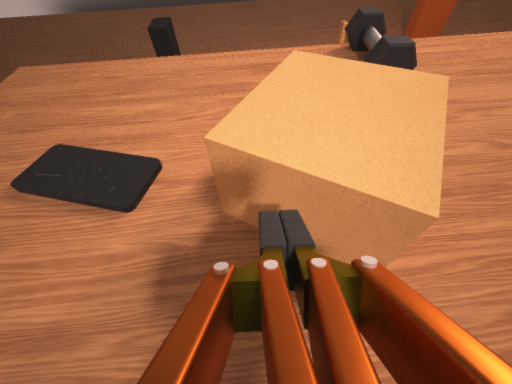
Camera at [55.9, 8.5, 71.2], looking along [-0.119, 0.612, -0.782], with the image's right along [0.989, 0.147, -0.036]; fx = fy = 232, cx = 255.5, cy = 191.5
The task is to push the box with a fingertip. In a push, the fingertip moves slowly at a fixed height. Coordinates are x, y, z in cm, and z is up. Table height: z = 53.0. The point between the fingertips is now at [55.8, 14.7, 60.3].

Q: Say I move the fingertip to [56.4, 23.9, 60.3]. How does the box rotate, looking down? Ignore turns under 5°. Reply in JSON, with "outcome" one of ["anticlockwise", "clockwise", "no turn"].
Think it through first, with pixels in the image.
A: The push goes from [278, 228] to [296, 125].
In the image, it goes mostly up.
The center of mass is at [327, 148]. Projected to the push's height, it's at [335, 120].
The push's line passes left of the center of mass.
Pushing up, left of the center of mass, turns it clockwise.
Answer: {"outcome": "clockwise"}

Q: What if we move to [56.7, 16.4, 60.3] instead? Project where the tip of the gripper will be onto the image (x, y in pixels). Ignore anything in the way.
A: [297, 205]

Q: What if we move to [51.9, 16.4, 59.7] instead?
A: [218, 202]

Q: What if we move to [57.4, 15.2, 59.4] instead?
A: [307, 232]

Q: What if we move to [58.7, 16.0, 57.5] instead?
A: [323, 237]

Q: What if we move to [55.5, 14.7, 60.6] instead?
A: [273, 224]

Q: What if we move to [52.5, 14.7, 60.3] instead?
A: [218, 221]

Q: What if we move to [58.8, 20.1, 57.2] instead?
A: [322, 191]

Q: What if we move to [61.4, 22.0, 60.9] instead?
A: [372, 138]
